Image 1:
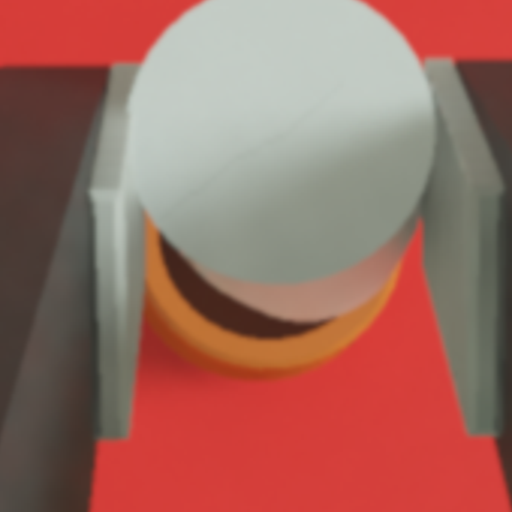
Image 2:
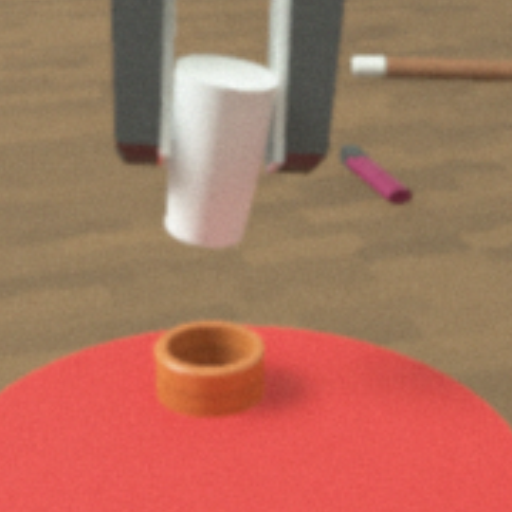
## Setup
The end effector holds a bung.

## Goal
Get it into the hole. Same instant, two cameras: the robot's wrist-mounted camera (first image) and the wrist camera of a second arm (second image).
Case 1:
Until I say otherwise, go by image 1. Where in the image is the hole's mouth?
(267, 230)
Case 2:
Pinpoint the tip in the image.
(305, 219)
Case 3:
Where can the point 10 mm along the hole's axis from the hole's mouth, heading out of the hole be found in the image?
(282, 203)
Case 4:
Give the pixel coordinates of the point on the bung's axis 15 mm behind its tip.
(290, 169)
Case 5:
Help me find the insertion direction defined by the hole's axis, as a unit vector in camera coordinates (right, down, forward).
[-0.05, 0.20, 0.98]
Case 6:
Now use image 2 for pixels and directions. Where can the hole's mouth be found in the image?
(210, 345)
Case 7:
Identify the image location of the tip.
(204, 230)
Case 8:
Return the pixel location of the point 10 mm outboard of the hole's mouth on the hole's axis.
(209, 290)
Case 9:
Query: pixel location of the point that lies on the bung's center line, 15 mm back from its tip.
(218, 136)
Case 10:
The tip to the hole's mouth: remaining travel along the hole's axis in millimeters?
19.0 mm
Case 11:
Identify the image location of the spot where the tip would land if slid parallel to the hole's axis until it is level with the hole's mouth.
(206, 338)
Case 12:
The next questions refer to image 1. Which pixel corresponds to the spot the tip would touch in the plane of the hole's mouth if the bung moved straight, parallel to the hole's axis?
(276, 267)
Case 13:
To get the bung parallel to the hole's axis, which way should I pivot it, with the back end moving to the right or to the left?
Right
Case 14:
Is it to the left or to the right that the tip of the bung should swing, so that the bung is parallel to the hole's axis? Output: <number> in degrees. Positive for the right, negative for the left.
-9
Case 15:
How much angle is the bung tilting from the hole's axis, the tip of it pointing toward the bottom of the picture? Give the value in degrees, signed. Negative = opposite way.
0
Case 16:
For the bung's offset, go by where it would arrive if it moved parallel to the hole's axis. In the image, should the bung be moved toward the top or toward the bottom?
Top
